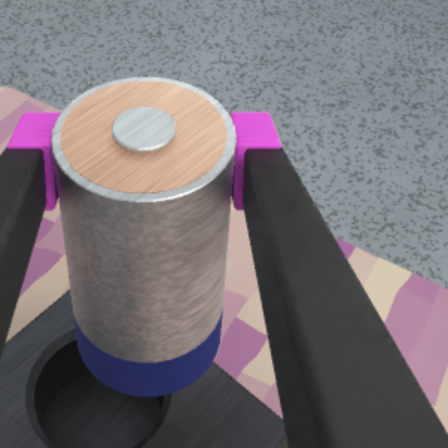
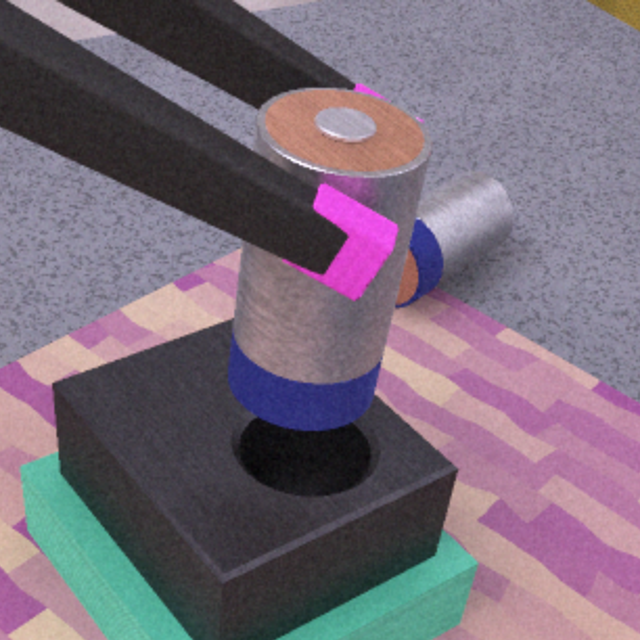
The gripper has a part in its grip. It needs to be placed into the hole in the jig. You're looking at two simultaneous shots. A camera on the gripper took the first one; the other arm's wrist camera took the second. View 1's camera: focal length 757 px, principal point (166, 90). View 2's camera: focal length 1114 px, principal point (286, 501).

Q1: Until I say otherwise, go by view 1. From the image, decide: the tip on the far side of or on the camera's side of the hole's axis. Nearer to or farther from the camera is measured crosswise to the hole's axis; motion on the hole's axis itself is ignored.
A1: Camera's side
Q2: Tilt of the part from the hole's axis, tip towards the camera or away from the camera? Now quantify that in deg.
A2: Towards, 2°
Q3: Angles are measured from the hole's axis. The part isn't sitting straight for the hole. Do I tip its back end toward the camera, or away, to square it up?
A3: Toward
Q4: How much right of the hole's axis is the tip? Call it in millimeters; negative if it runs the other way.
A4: 13.0
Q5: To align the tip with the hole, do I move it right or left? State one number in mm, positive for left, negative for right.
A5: 13.0
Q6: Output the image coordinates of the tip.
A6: (148, 330)
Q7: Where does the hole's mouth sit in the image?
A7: (98, 388)
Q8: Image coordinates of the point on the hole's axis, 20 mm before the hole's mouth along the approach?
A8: (94, 347)
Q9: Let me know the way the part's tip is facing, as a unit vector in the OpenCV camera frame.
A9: [0.00, 0.78, 0.63]
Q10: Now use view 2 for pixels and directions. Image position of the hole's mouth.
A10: (305, 443)
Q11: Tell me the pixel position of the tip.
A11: (301, 382)
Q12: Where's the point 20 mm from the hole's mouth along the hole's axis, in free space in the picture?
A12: (313, 381)
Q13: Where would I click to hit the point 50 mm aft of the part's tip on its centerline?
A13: (335, 181)
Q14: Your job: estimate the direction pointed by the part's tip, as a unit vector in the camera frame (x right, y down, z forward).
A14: [-0.12, 0.69, 0.71]
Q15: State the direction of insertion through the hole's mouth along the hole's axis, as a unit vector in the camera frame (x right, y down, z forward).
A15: [-0.08, 0.70, 0.71]
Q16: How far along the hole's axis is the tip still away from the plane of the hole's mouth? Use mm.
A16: 30.1 mm
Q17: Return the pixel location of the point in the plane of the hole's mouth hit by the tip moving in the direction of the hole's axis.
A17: (290, 478)
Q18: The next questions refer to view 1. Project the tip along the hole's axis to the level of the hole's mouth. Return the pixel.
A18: (150, 393)
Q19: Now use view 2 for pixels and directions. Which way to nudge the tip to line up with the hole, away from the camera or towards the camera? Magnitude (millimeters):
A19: Away, 13.0 mm
